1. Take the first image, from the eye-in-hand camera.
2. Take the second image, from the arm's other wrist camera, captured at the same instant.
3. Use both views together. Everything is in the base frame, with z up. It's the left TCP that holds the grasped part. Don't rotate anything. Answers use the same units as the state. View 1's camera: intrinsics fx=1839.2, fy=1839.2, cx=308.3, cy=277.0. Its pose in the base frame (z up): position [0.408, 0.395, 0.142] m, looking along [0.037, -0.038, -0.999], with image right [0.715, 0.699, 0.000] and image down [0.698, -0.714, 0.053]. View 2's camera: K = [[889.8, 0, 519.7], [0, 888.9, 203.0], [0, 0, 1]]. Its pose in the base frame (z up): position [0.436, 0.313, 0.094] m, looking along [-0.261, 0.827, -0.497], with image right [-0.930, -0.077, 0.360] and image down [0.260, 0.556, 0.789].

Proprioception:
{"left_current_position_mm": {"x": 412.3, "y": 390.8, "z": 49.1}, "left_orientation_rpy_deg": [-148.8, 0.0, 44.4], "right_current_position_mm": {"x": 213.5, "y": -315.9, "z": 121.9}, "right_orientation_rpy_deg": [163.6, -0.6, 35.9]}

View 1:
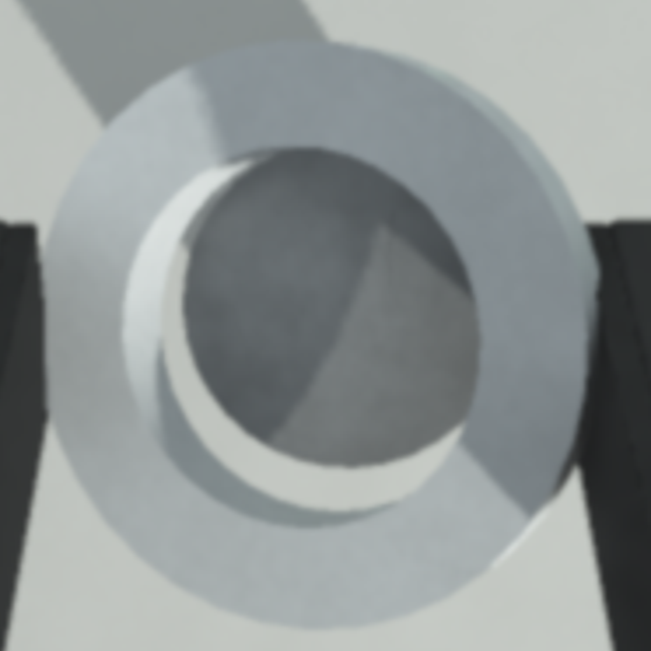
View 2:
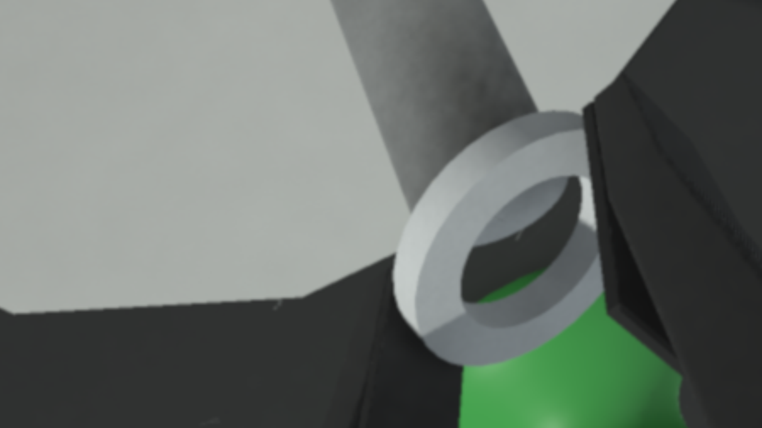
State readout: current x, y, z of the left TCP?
{"x": 412.3, "y": 390.8, "z": 49.1}
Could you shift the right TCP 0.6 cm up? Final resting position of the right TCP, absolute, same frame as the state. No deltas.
{"x": 213.5, "y": -315.9, "z": 127.9}
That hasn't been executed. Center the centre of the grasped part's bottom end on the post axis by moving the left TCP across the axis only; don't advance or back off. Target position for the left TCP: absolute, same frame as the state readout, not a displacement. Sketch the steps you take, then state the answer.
Now at {"x": 412.3, "y": 390.8, "z": 49.1}
Move by {"x": 0.2, "y": 1.5, "z": 0.0}
x: 412.3 + 0.2 = 412.5
y: 390.8 + 1.5 = 392.3
z: 49.1 + 0.0 = 49.1
Answer: {"x": 412.5, "y": 392.3, "z": 49.1}
